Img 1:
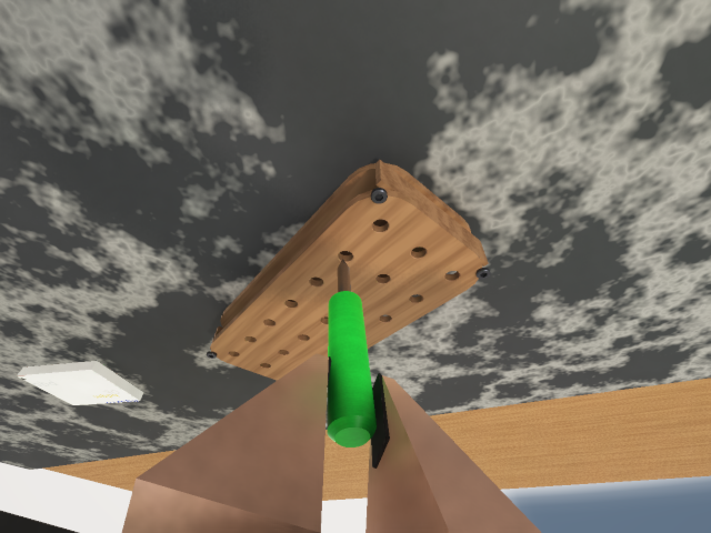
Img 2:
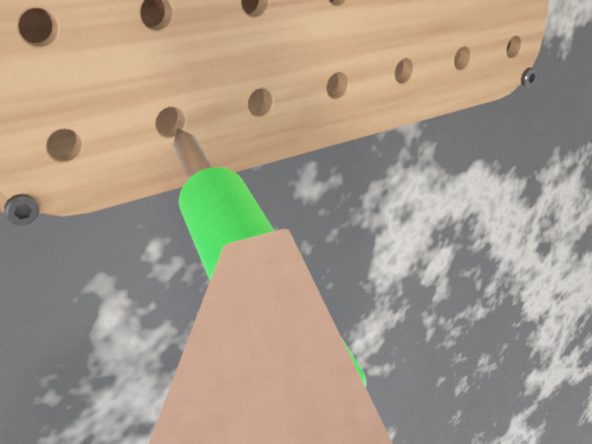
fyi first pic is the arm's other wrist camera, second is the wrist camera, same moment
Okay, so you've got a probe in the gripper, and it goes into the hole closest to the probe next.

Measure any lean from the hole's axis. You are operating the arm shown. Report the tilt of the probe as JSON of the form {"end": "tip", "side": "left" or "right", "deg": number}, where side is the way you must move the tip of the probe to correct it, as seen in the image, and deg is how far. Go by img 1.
{"end": "tip", "side": "right", "deg": 4}
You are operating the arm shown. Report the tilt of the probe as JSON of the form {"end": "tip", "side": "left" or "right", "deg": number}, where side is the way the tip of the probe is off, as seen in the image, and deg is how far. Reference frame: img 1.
{"end": "tip", "side": "left", "deg": 4}
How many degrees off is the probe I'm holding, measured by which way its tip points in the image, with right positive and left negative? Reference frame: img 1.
-4°
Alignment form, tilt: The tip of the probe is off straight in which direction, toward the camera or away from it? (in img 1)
The tip is off straight by 13° away from the camera.
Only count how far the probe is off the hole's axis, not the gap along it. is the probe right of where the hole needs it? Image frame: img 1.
no
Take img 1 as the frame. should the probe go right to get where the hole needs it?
yes
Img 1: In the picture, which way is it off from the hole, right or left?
left
